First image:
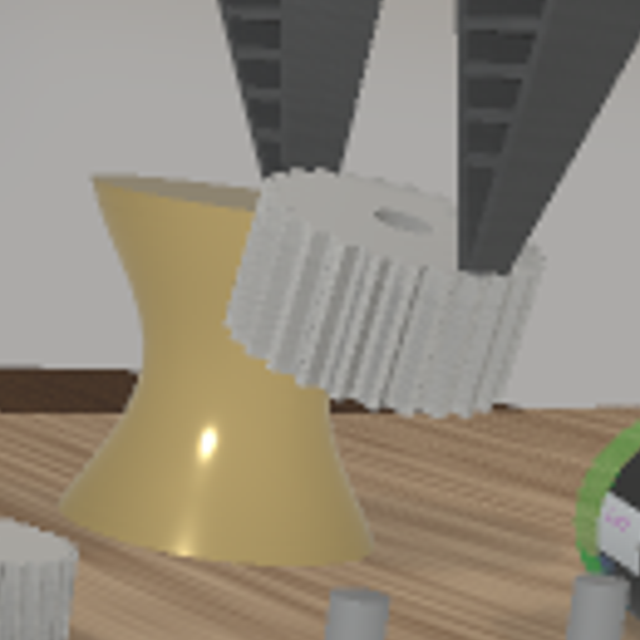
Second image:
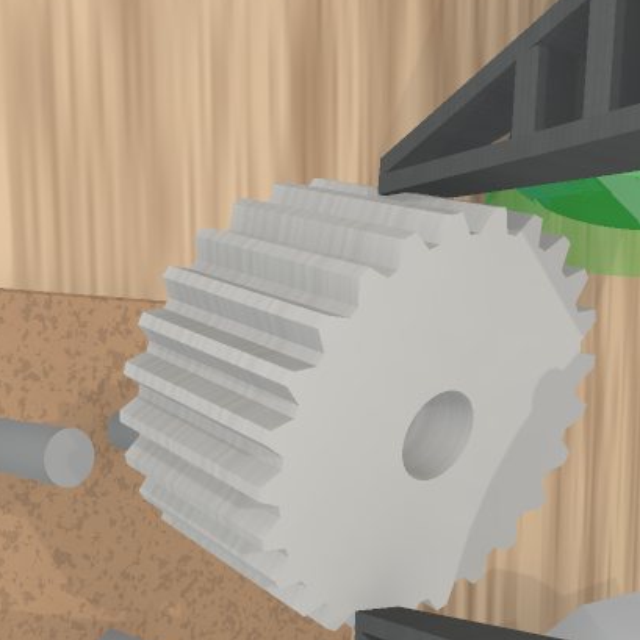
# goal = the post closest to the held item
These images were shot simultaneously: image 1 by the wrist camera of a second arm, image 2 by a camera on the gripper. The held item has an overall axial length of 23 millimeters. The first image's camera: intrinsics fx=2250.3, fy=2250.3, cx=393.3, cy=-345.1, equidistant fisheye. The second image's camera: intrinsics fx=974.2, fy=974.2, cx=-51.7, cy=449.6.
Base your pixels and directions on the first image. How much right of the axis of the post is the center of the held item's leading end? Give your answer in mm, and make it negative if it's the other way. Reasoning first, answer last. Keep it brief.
Leading end at (364, 355), post at (360, 595)
Gap along the axis ≈ 34.7 mm
Pushed straight on, it lands at (335, 570)
Its miss has a component of 28.9 px left
Scale that way ≈ 6.6 px/mm
Offset = 28.9 / 6.6 = 4.4 mm
Answer: -4.4
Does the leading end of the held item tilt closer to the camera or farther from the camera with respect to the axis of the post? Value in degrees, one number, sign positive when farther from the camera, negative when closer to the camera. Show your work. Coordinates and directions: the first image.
If it were straight, the held item would be seen about 83° from end-on
It's seen about 71° from end-on
Its back end leans 83 - 71 = 12° closer to the camera, so its leading end points farther from the camera
Answer: 12
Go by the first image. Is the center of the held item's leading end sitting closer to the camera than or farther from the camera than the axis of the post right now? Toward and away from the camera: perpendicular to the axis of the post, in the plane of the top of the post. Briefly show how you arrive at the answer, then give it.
The first image: leading end at (364, 355), post at (360, 595)
The second image: leading end at (278, 371), post at (69, 457)
Let g be the gap along the axis, d the offset away from the first image's camera, and s the offset to the right in the first image
s ≈ -4.4 mm
In the first image it looks 37.1 mm out along the axis: 0.97 g + 0.23 d = 37.1
In the second image it looks -14.8 mm across the axis (down is positive): -0.88 d + 0.48 s = -14.8
Solving: g = 34.8 mm, d = 14.4 mm
Answer: farther
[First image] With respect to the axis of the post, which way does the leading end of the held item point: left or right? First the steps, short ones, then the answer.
Leading end at (364, 355)
20 mm back along its center line: (399, 238)
If it were straight, that would be at (381, 229)
The difference has a component of 19.2 px right
At about 6.54 px/mm, that's 19.2 / 6.54 = 2.9 mm
Its back end leans asin(2.9 / 20) = 8° that way, so its leading end points left
Answer: left
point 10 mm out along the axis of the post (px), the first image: (369, 531)
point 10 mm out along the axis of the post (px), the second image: (109, 465)
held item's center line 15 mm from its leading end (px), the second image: (377, 411)
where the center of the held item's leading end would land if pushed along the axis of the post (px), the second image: (105, 364)
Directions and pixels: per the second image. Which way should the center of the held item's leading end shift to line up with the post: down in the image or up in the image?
down
